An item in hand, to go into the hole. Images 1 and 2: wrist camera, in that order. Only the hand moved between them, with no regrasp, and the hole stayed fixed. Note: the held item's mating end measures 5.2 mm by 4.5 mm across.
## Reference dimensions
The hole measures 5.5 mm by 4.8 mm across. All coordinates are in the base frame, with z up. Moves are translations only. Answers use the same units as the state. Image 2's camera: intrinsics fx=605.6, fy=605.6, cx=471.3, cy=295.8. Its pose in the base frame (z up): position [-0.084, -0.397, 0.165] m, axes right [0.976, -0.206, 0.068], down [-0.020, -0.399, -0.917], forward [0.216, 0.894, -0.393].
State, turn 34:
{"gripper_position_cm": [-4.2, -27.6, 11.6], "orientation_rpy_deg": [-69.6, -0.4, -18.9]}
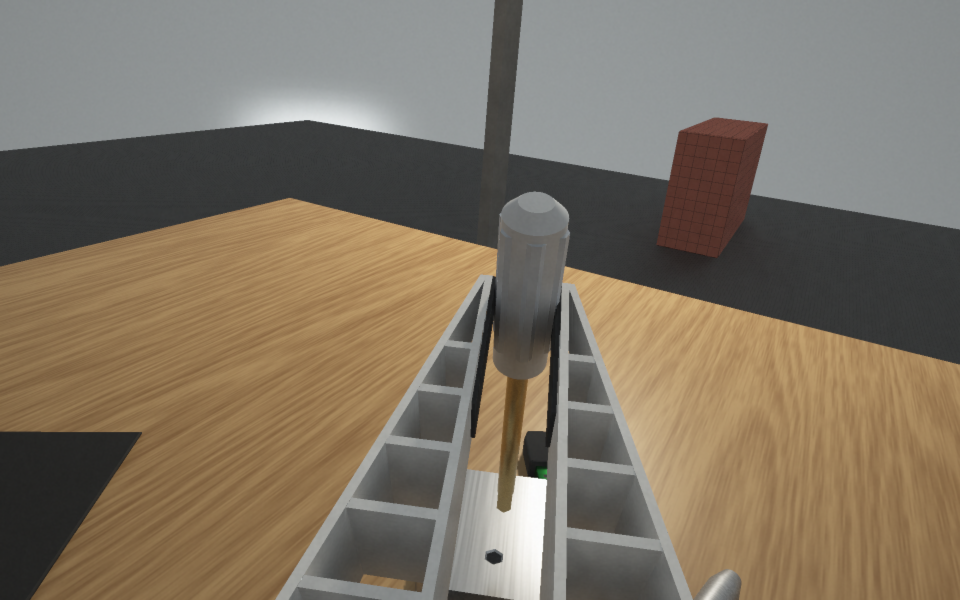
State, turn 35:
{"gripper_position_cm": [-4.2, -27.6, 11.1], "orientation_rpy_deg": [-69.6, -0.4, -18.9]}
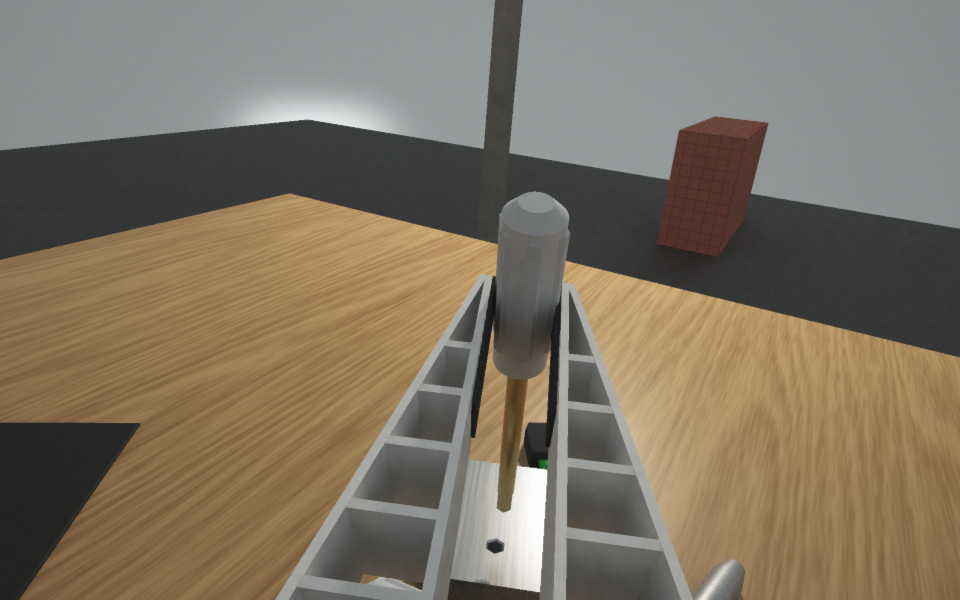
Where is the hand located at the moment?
[-4.2, -27.6, 11.1]
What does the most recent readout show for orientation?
[-69.6, -0.4, -18.9]
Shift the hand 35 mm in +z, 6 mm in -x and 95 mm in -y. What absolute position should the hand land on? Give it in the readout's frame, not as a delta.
[-4.8, -37.1, 14.6]
